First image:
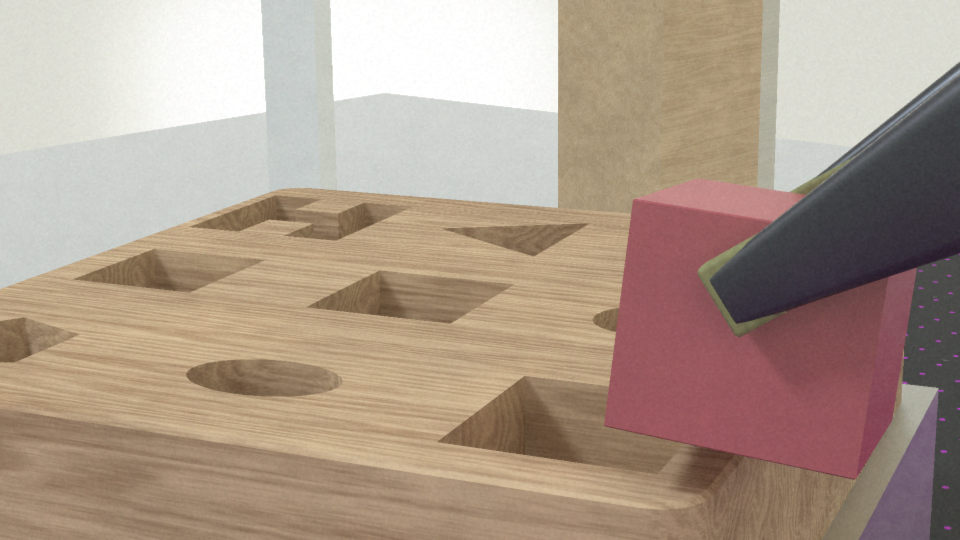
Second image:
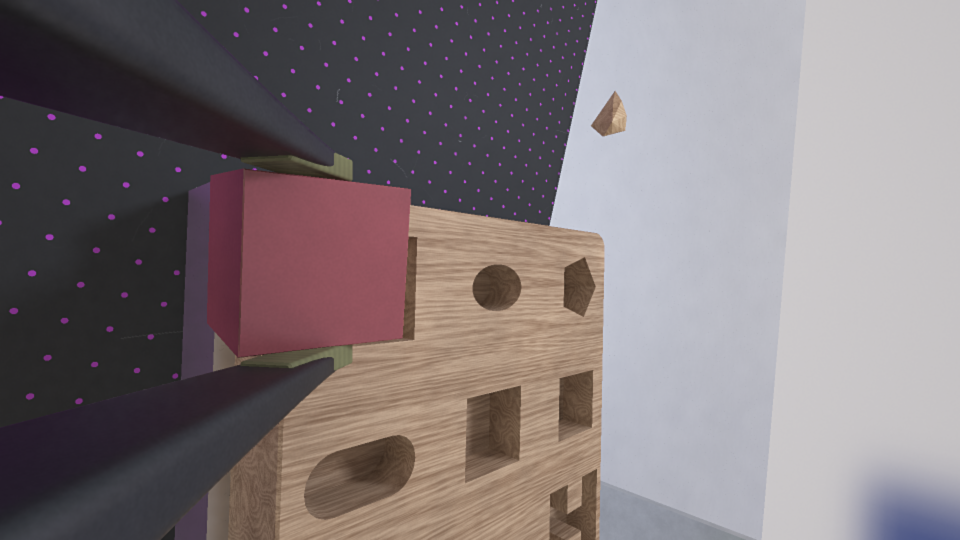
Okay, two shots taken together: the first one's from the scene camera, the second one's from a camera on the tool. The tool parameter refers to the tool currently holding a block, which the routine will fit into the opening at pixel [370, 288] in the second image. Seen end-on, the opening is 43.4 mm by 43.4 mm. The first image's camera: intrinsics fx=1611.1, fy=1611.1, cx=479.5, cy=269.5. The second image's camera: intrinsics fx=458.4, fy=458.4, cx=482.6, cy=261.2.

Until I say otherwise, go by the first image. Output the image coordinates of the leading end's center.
[753, 424]

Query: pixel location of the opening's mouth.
[585, 420]

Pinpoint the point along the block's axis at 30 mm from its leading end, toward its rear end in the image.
[778, 259]

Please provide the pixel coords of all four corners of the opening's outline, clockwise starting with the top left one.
[436, 442], [524, 375], [724, 400], [657, 474]

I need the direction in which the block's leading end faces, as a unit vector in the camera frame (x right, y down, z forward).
[-0.11, 0.98, 0.19]

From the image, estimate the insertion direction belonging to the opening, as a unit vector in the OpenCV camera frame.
[0.01, 0.97, 0.25]

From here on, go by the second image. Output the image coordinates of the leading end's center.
[285, 251]

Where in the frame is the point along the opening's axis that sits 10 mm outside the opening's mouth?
[385, 289]

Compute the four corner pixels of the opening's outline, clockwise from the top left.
[318, 228], [417, 237], [414, 340], [314, 350]

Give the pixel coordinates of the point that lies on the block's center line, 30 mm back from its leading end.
[320, 261]

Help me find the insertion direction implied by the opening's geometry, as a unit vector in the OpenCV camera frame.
[-0.71, 0.00, 0.70]

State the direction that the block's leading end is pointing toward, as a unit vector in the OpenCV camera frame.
[-0.64, -0.10, 0.76]

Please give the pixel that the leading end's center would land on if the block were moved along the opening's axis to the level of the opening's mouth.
[275, 251]

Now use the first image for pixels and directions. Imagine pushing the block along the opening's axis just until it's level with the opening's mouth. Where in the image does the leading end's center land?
[752, 468]

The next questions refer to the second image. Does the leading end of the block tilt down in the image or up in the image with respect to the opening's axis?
Up

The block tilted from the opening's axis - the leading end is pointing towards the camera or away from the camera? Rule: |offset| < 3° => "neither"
Away

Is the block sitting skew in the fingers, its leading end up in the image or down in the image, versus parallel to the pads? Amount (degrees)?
Up, 5.9°

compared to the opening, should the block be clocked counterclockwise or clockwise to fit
clockwise

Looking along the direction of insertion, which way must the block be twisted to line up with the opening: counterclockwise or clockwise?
clockwise

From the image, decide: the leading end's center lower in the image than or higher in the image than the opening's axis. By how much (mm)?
Higher, 12.0 mm

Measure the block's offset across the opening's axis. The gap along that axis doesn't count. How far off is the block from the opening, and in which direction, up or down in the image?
12.0 mm up

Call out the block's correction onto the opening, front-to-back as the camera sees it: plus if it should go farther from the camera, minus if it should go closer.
+36.7 mm

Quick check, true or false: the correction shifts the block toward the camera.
False

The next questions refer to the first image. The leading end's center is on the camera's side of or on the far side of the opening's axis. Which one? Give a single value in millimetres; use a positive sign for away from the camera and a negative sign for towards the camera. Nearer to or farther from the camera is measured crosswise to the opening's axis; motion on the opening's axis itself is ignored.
-22.9
